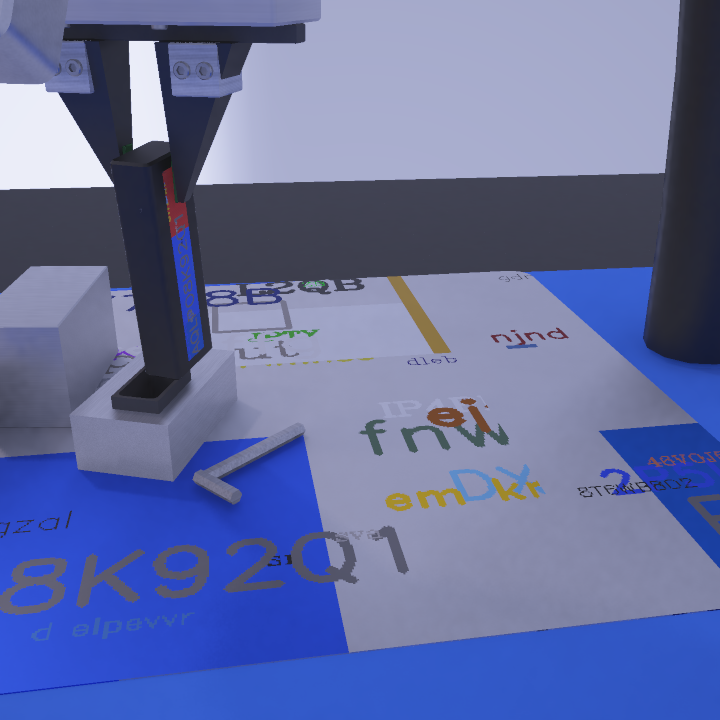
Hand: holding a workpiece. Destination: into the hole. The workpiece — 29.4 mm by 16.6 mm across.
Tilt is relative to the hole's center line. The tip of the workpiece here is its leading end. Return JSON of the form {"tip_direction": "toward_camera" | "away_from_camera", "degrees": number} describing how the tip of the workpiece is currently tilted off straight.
{"tip_direction": "away_from_camera", "degrees": 5.4}
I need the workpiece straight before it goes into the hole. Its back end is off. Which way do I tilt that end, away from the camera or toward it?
Away from the camera.
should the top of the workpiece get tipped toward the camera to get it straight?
no
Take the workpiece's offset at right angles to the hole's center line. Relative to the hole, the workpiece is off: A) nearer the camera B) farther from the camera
A
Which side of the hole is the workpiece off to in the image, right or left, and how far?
Right, 12.4 mm
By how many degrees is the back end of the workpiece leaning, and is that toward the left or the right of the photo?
2.7°, toward the left.
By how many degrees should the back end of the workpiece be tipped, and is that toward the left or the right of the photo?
2.7°, toward the right.
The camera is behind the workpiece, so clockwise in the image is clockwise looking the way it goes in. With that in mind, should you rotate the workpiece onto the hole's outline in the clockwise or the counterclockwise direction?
Rotate it in the counterclockwise direction.
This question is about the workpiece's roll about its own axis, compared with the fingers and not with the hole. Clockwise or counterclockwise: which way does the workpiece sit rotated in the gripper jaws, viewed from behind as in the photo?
Clockwise
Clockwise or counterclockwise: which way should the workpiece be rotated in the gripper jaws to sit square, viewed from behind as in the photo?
Counterclockwise
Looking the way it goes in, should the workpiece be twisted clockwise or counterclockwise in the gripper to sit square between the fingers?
It should be twisted counterclockwise in the gripper.
